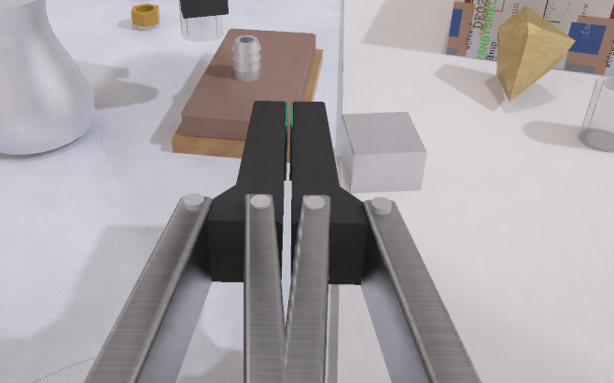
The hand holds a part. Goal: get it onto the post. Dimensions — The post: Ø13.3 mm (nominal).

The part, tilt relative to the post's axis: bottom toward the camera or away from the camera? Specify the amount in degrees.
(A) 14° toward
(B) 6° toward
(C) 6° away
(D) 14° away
B

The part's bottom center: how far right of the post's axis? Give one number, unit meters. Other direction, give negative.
-0.020

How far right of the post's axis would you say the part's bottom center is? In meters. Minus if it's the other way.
-0.020

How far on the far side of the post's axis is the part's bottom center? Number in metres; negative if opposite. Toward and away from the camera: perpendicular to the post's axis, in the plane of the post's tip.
+0.004

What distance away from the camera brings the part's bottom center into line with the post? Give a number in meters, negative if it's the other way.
-0.004

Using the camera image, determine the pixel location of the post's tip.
x=246, y=39

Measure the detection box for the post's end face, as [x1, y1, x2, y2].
[235, 35, 257, 44]

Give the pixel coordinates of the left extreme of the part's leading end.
x=181, y=36

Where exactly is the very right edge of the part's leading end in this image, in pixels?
x=223, y=34

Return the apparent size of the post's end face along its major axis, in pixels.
23

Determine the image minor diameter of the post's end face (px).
9

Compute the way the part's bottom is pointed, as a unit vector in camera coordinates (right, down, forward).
[0.01, 0.89, 0.45]

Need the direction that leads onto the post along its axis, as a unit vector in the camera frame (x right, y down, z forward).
[0.00, 0.84, 0.55]

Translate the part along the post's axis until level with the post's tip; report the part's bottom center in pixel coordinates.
x=202, y=37
